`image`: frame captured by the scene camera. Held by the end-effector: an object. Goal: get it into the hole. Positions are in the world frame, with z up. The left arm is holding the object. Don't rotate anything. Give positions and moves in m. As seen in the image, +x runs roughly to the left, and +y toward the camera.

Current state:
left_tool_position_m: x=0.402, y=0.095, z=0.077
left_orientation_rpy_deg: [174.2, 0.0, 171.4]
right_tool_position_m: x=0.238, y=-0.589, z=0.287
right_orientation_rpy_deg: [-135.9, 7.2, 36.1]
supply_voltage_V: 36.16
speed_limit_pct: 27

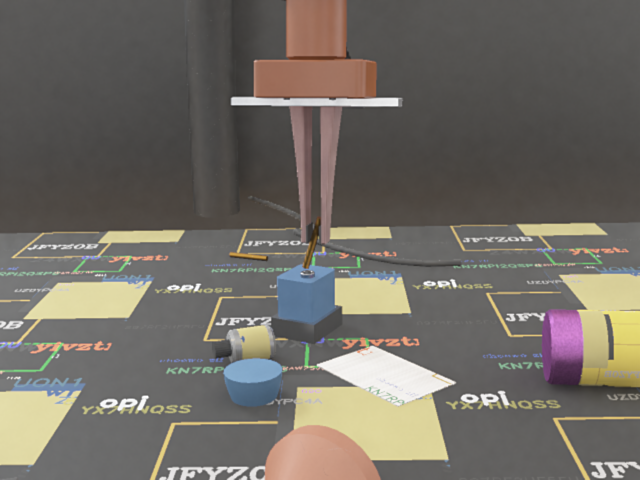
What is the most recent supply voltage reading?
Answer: 36.16 V

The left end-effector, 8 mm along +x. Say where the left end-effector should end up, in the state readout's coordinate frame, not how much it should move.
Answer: x=0.410, y=0.095, z=0.077
